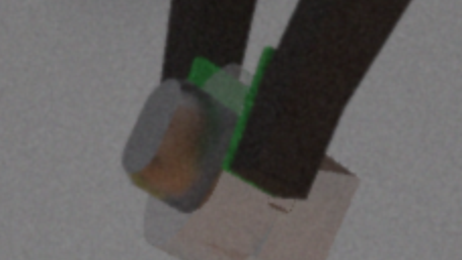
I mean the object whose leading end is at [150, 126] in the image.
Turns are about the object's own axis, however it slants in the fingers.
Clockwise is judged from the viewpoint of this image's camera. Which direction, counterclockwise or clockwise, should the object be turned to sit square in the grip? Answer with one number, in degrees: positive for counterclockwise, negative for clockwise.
+5
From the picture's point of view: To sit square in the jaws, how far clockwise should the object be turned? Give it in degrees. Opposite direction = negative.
-5
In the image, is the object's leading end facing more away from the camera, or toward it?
toward
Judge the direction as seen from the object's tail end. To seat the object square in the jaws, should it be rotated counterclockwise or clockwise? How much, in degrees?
clockwise, 5 degrees
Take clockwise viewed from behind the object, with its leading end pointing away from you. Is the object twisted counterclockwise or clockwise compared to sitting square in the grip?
counterclockwise
